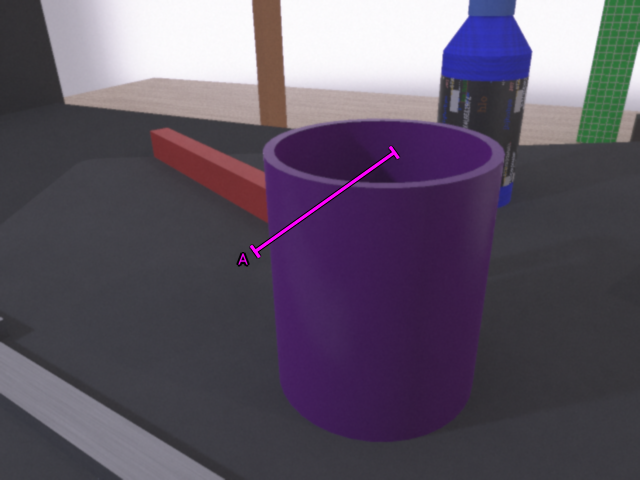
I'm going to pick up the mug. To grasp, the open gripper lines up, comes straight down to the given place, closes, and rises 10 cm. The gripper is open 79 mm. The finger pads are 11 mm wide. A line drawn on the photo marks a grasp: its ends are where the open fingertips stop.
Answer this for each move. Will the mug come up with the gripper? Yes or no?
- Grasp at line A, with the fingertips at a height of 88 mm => Yes
